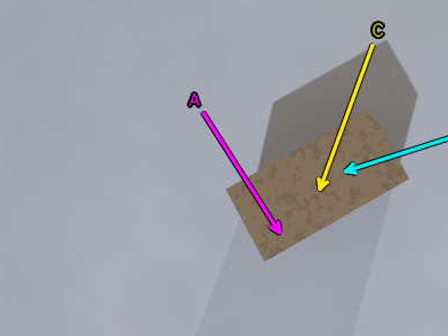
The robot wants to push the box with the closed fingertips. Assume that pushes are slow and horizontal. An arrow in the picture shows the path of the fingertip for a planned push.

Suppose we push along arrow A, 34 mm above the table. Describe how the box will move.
It slides, and turns counterclockwise by about 50° (seen from above).
